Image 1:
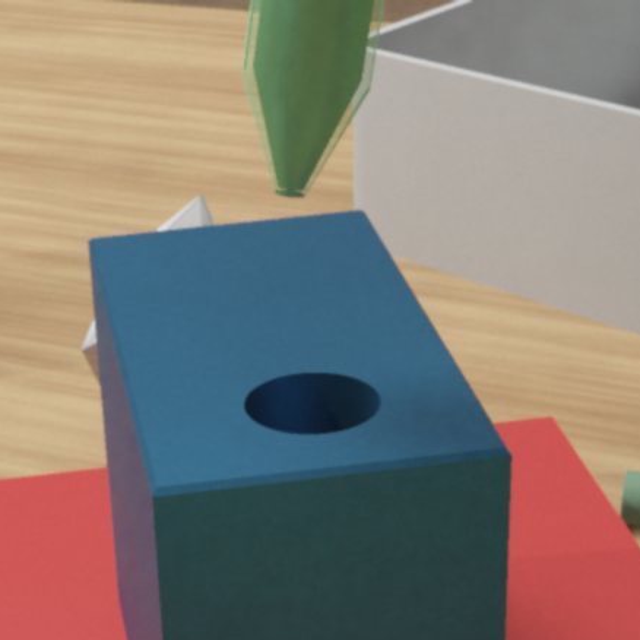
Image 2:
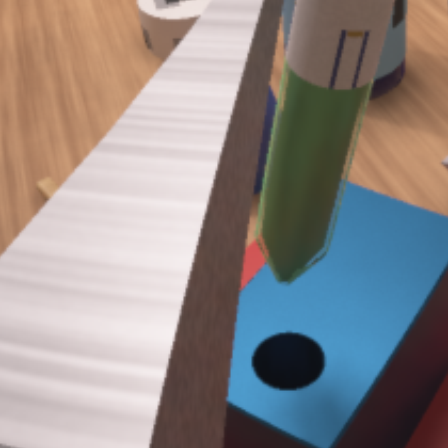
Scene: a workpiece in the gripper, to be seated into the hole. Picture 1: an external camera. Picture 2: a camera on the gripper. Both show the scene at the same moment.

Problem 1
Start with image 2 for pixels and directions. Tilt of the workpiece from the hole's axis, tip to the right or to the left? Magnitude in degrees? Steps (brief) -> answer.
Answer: Tip at (284, 278)
50 mm back along its center line: (323, 93)
If it were straight, that would be at (261, 85)
The difference has a component of 60.7 px to the right
At about 6.0 px/mm, that's 60.7 / 6.0 = 10.1 mm
Its rear end leans asin(10.1 / 50) = 12° that way, so its tip points to the left
Answer: 12° left

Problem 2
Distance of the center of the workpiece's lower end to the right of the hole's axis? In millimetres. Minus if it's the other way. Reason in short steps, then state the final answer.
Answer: Tip at (284, 278), hole at (288, 360)
Gap along the axis ≈ 25.2 mm
Pushed straight in, it lands at (294, 345)
Its miss has a component of 8.0 px to the right
Scale that way ≈ 4.41 px/mm
Offset = 8.0 / 4.41 = 1.8 mm
Answer: 1.8

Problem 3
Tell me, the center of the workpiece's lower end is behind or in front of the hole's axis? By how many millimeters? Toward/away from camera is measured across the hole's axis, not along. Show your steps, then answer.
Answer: Image 2: tip at (284, 278), hole at (288, 360)
Image 1: tip at (289, 194), hole at (312, 402)
Let g be the gap along the axis, d the offset away from image 2's camera, and s the offset to the right in image 2
s ≈ 1.8 mm
In image 2 it looks 17.4 mm out along the axis: 0.55 g + 0.83 d - 0.01 s = 17.4
In image 1 it looks 24.3 mm out along the axis: 0.89 g + 0.29 d + 0.35 s = 24.3
Solving: g = 25.2 mm, d = 4.3 mm
Answer: 4.3 mm behind

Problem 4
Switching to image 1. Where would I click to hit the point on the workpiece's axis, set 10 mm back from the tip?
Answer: (302, 108)

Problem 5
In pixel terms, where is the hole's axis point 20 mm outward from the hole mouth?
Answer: (308, 248)

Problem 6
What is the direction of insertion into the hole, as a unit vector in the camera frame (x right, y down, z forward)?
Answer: [0.06, 0.86, 0.51]

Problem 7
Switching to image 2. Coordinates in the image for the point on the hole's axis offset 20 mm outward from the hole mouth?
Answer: (280, 309)

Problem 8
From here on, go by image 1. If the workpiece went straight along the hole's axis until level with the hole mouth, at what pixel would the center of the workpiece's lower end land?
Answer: (295, 387)
